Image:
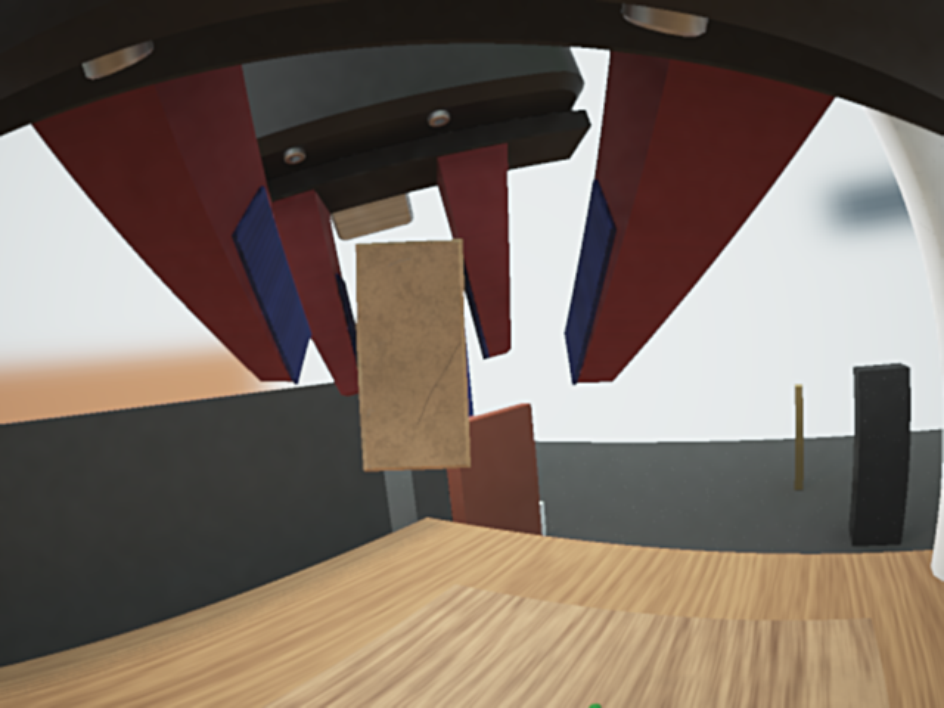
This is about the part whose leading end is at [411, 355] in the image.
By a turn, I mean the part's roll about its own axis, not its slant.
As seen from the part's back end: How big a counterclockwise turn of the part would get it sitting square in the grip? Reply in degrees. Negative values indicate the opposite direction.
-13

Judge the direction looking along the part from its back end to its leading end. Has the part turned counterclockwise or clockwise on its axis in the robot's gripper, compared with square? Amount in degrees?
counterclockwise, 13 degrees

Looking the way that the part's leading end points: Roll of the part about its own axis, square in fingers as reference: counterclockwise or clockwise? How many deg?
counterclockwise, 13 degrees
